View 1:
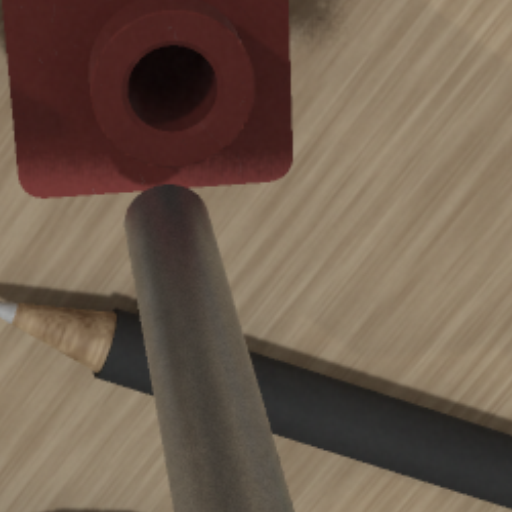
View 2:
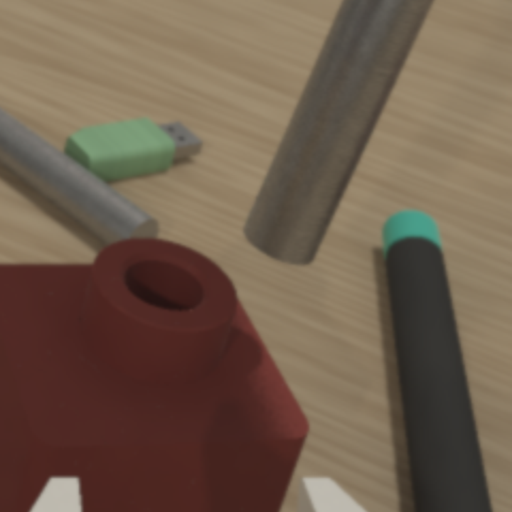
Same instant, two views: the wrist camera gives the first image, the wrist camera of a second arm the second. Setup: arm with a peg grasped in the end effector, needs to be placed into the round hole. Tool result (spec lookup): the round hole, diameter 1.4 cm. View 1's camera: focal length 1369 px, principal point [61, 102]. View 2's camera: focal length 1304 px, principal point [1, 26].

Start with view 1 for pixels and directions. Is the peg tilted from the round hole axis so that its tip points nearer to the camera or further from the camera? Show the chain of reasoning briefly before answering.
Tip at [166, 221]
50 mm back along its center line: [215, 435]
If it were straight, that would be at [198, 384]
The difference has a component of 56.3 px further from the camera
At about 7.61 px/mm, that's 56.3 / 7.61 = 7.4 mm
Its back end leans asin(7.4 / 50) = 9° that way, so its tip points nearer to the camera
So: nearer
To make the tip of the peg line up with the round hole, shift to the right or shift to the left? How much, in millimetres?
5.4 mm right
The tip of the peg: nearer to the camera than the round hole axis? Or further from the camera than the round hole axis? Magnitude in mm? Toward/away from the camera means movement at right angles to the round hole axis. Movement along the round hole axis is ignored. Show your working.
View 1: tip at [166, 221], round hole at [173, 90]
View 2: tip at [278, 242], round hole at [165, 280]
Let g be the gap along the axis, d the offset away from view 1's camera, and s the offset to the right in view 1
s ≈ -5.4 mm
In view 1 it looks 18.8 mm out along the axis: 0.3 g + 0.95 d + 0.04 s = 18.8
In view 2 it looks 11.7 mm out along the axis: 0.82 g + 0.35 d + 0.46 s = 11.7
Solving: g = 10.1 mm, d = 16.8 mm
So: 16.8 mm further
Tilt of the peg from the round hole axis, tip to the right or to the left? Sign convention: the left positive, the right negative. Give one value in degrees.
1
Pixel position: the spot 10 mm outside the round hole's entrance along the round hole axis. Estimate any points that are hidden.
[178, 110]
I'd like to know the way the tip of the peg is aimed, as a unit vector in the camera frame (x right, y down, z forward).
[-0.05, -0.43, 0.90]
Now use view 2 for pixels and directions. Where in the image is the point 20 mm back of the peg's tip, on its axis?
[323, 142]
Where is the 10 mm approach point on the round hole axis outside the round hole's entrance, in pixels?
[178, 233]
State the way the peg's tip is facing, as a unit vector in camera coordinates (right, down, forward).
[-0.29, 0.88, 0.36]
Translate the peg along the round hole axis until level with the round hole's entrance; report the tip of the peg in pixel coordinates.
[263, 290]
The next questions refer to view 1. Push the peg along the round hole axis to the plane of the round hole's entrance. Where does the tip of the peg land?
[161, 197]
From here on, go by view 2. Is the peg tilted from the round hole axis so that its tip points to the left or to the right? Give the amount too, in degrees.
6 degrees left
